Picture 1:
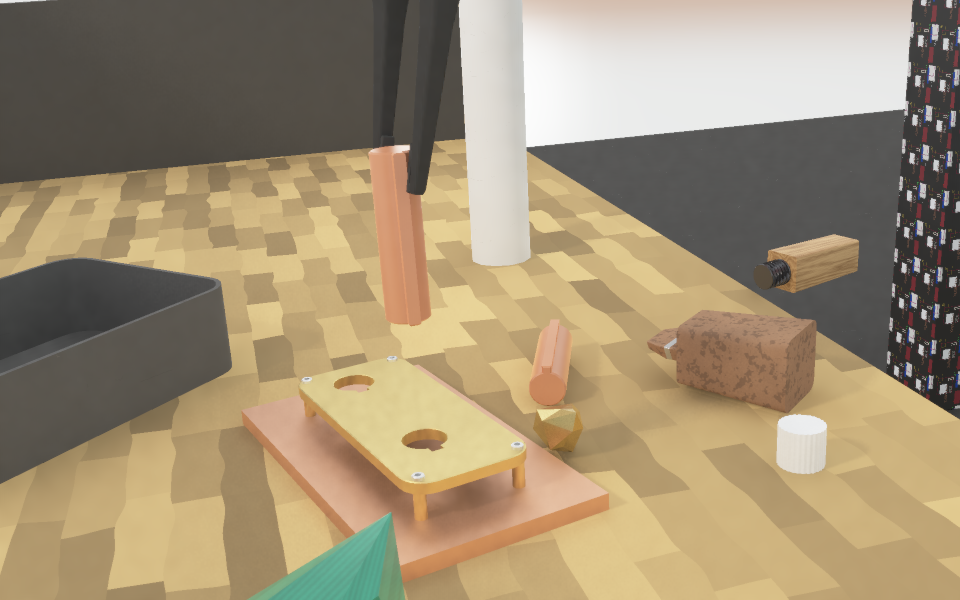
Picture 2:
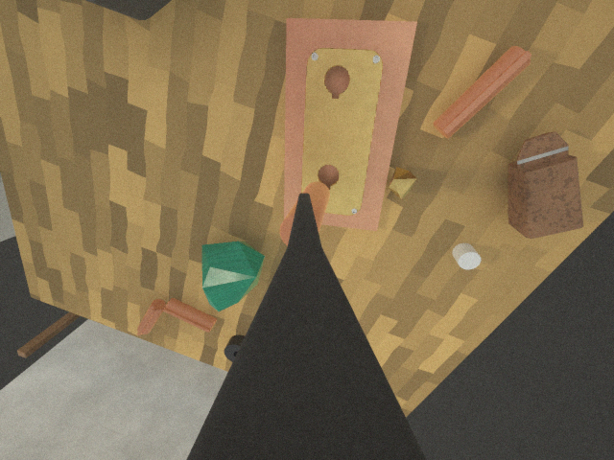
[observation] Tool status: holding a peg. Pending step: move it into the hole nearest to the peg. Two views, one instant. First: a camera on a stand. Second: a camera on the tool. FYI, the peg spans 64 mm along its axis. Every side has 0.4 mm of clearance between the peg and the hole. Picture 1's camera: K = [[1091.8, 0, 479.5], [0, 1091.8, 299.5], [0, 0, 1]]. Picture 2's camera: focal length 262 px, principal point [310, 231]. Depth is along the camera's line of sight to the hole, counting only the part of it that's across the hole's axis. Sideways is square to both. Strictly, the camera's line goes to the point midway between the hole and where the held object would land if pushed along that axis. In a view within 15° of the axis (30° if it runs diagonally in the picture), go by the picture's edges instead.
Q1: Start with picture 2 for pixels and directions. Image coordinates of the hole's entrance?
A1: [328, 175]

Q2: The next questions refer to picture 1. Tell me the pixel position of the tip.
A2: [408, 317]

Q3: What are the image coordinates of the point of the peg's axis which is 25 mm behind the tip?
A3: [402, 254]

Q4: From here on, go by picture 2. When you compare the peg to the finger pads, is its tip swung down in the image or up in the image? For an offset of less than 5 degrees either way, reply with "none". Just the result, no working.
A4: none

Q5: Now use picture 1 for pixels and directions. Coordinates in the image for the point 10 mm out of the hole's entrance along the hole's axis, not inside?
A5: [422, 415]

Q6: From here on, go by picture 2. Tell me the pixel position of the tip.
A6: [317, 194]

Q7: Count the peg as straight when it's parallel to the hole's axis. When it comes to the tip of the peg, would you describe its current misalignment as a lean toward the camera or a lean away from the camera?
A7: Away

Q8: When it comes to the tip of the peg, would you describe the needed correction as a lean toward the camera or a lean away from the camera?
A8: Toward

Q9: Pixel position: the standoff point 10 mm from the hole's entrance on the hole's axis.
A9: [327, 179]

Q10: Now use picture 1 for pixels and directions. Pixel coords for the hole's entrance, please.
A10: [424, 438]

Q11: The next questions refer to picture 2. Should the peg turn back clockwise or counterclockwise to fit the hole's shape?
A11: counterclockwise

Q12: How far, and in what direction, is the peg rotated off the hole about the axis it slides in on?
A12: 13 degrees clockwise

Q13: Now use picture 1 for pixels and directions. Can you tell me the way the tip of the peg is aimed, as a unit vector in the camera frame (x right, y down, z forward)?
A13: [0.07, 0.96, 0.29]

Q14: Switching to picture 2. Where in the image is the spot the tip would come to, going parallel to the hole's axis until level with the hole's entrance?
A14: [325, 175]

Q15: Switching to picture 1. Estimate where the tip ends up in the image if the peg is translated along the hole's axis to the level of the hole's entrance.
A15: [418, 439]
